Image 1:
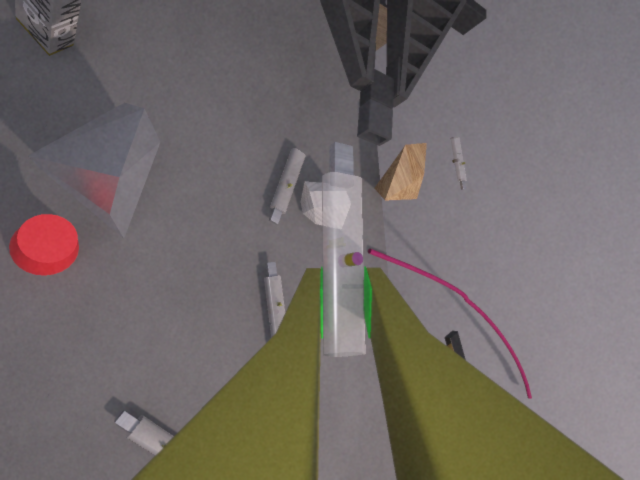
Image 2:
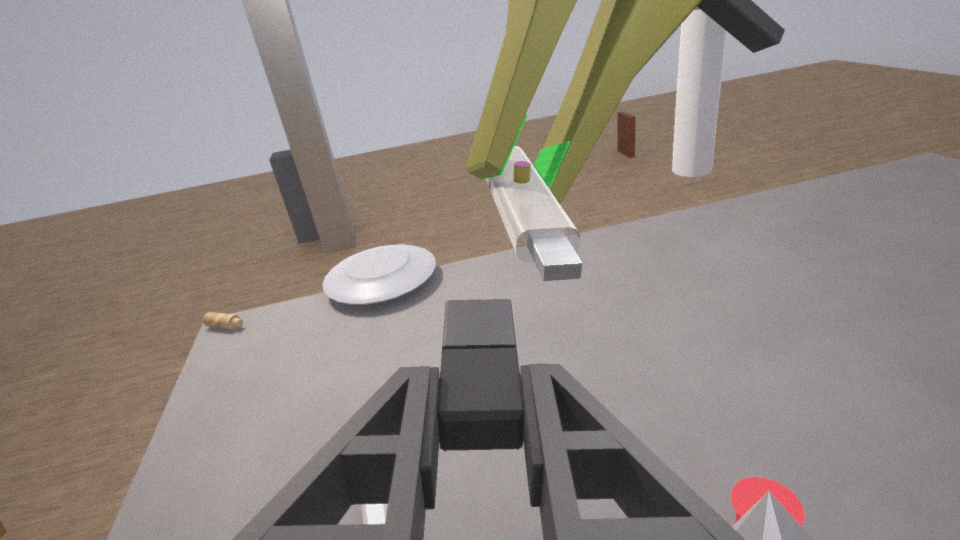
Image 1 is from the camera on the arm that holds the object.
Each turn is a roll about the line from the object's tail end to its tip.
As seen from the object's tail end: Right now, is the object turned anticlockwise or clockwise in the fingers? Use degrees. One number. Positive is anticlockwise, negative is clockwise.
-31

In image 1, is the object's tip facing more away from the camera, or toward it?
Away

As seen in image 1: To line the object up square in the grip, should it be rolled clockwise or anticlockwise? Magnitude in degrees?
Anticlockwise, 31°

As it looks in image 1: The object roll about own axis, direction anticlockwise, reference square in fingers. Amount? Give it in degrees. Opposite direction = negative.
-31
